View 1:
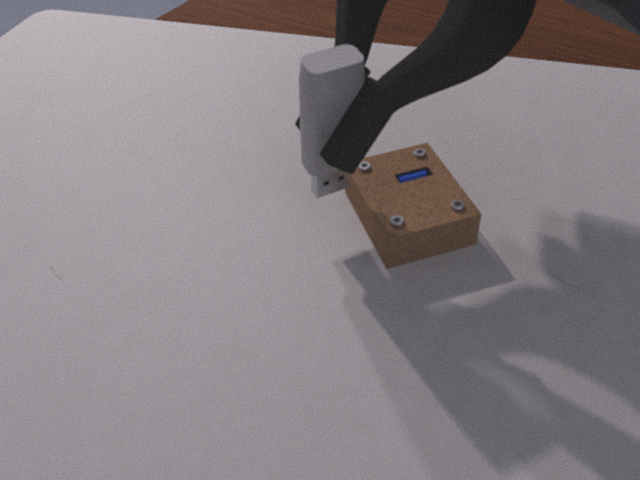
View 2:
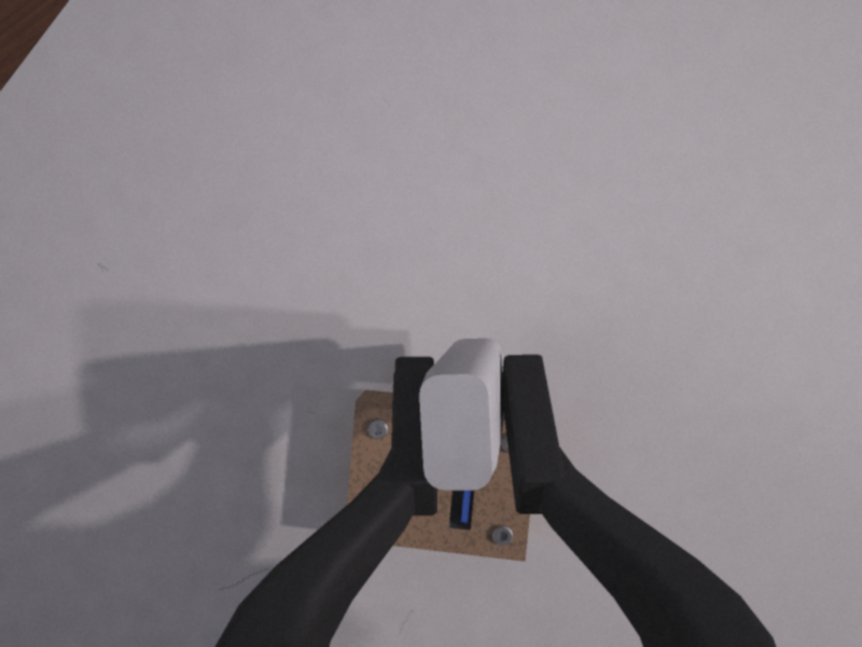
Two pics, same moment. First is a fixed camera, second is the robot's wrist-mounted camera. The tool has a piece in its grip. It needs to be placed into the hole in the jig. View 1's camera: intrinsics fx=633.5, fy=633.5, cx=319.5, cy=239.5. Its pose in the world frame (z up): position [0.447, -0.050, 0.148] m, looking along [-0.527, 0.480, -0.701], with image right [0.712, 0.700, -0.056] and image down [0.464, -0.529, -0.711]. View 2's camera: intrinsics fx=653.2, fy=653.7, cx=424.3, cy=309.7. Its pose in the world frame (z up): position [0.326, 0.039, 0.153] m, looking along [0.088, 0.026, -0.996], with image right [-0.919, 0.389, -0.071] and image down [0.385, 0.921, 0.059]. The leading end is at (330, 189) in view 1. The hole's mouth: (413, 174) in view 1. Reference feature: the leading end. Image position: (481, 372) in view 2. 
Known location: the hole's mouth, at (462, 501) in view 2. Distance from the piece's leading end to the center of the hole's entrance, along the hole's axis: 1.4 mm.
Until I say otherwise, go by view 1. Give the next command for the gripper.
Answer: Swing the piece's tail end 3° to the left and 4° further from the camera, pivoting on its leading end. Twist it 8° clockwise, as seen from its tail end. Shift the piece 27 mm to the right and 9 mm further from the camera. Then slide it straight in.

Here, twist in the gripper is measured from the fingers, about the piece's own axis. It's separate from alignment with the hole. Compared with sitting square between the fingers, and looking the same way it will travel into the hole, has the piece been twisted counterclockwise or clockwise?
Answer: counterclockwise

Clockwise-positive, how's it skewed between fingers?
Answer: -2°
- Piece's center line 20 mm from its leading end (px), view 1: (331, 141)
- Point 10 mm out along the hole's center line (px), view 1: (415, 150)
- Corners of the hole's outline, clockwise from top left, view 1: (393, 174), (427, 166), (434, 174), (399, 183)
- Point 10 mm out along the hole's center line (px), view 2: (461, 518)
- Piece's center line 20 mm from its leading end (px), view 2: (473, 391)
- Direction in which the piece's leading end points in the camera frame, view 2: [0.16, -0.08, 0.98]
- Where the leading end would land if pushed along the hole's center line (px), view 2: (481, 371)
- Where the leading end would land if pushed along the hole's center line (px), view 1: (330, 192)

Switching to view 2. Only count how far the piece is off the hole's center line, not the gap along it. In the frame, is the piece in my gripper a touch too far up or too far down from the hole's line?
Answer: up
